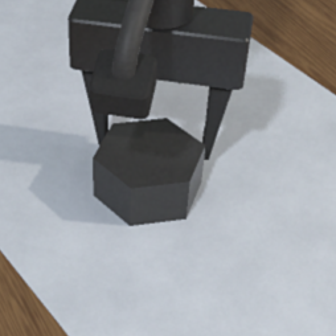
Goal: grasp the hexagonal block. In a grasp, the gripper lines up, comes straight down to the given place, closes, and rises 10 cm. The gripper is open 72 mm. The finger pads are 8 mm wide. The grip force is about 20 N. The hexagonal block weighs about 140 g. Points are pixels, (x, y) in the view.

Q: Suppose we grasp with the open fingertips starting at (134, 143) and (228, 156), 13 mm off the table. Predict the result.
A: A finger hits the hexagonal block on the way in.
